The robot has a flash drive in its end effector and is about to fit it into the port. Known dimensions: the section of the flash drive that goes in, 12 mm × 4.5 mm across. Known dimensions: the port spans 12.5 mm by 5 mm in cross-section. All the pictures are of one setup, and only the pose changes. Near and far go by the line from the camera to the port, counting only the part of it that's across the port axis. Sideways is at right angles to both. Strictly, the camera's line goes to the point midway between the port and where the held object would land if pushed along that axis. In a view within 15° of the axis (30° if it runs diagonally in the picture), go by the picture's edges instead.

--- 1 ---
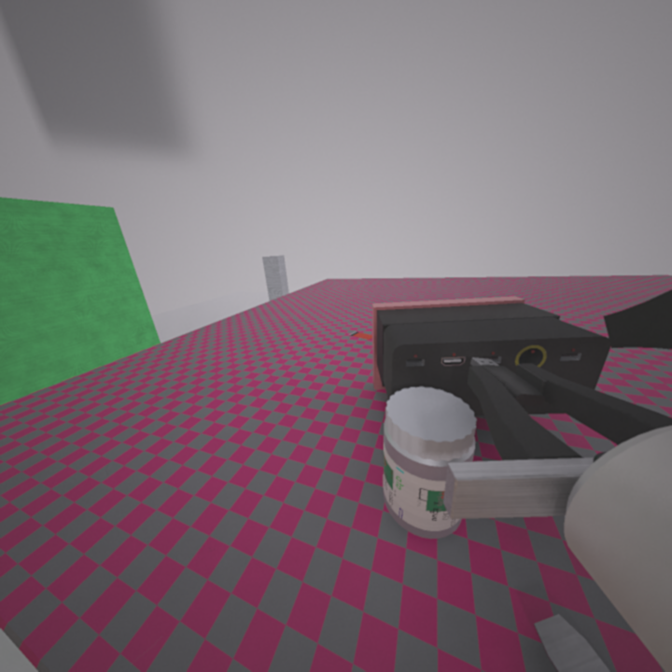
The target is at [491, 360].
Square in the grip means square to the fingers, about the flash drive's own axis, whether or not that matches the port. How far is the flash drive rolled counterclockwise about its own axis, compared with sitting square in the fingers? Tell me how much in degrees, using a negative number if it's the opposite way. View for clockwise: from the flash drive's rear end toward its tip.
-9
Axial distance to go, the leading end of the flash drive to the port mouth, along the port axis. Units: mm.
11.3 mm

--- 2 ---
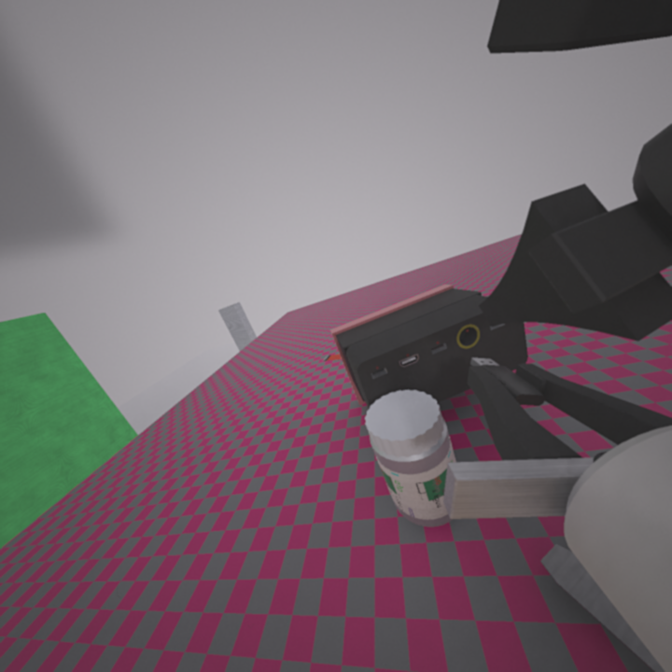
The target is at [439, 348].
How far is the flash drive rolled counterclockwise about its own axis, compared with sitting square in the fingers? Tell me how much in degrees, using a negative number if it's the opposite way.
-7
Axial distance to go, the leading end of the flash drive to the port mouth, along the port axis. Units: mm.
37.9 mm

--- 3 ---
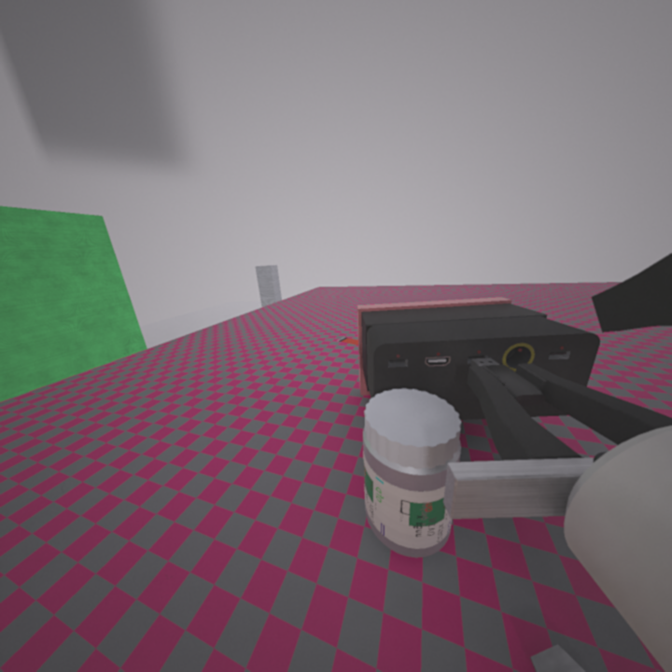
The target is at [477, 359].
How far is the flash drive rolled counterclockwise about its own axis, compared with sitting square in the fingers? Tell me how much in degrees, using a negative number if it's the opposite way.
0
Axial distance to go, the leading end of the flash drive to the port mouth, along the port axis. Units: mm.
3.0 mm

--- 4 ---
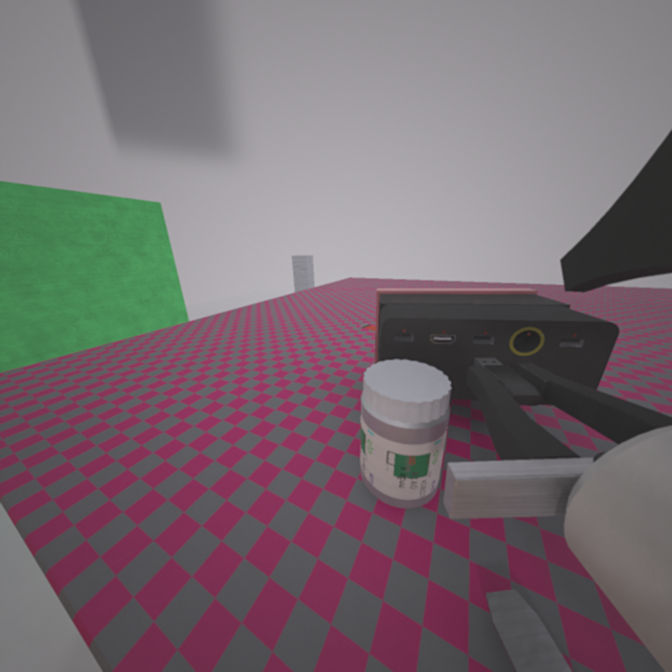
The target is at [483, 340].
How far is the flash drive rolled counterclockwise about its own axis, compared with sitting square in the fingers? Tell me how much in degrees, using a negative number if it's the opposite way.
0
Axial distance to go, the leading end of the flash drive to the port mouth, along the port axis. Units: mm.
11.2 mm

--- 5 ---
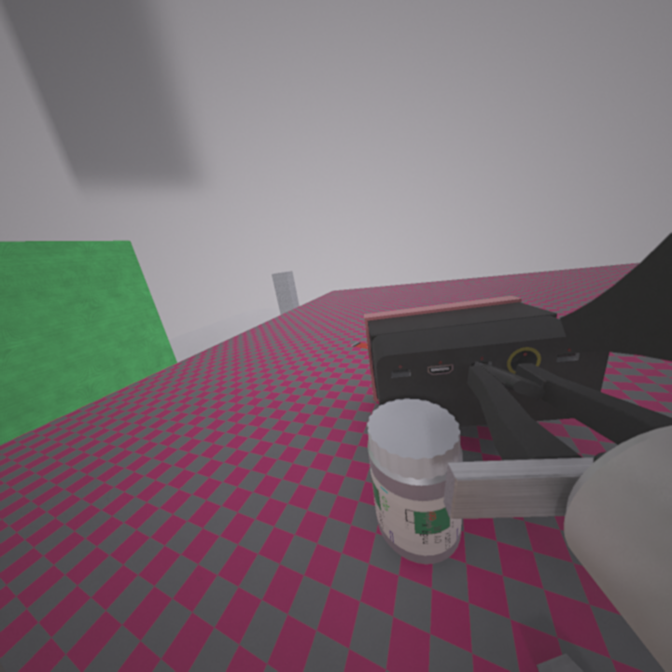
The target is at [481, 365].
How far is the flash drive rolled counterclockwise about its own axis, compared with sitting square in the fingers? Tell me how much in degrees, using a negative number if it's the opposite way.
-21
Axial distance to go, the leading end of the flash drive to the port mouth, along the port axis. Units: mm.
2.9 mm

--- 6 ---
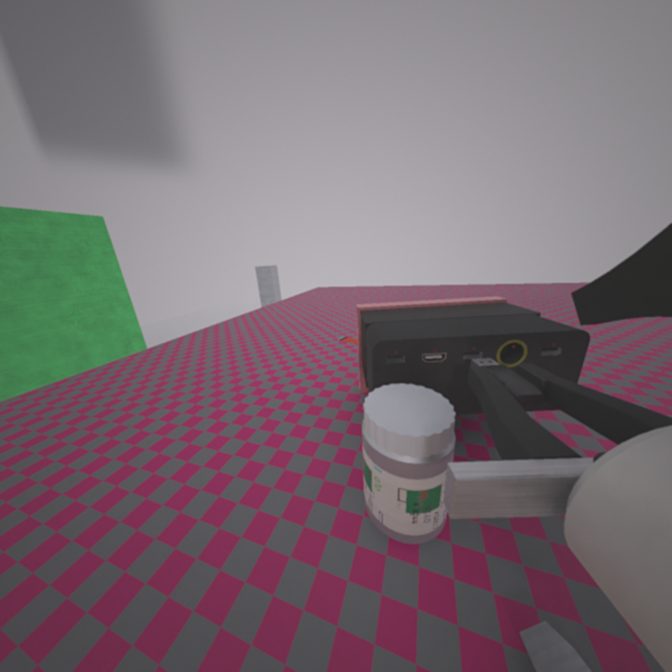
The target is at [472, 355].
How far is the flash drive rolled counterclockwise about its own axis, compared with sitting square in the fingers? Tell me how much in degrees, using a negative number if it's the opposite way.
0
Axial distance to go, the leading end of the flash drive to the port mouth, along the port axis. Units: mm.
9.2 mm

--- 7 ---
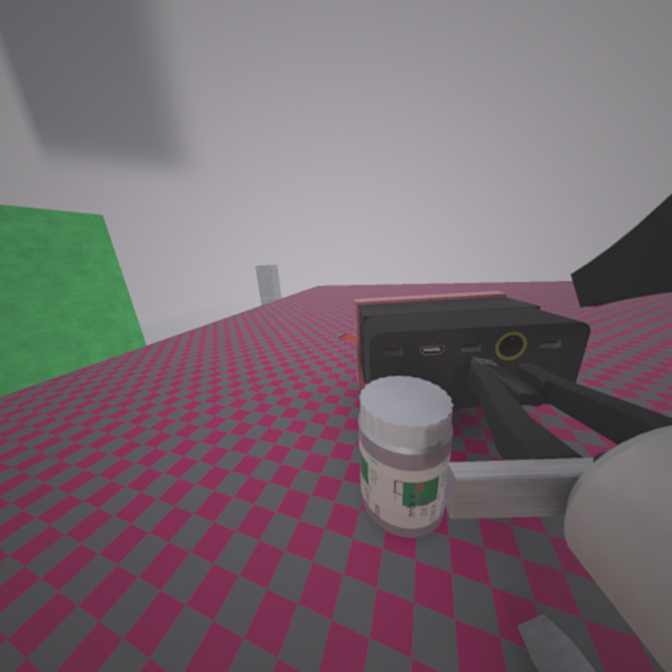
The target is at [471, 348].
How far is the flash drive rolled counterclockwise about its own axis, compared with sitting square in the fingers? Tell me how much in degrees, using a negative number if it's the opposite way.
-14
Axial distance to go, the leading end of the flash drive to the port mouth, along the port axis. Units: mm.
8.7 mm

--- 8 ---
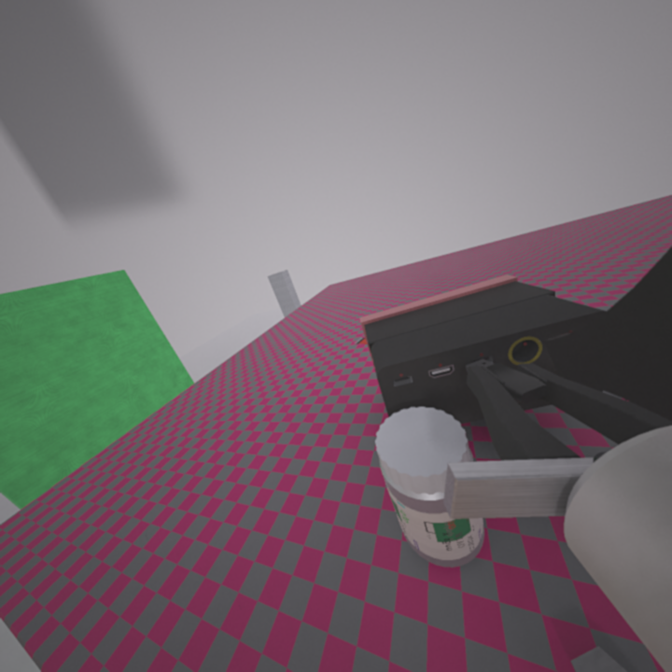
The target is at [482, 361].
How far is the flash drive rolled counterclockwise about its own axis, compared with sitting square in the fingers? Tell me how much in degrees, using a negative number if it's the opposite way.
17
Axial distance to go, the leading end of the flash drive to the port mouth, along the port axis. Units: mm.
1.5 mm
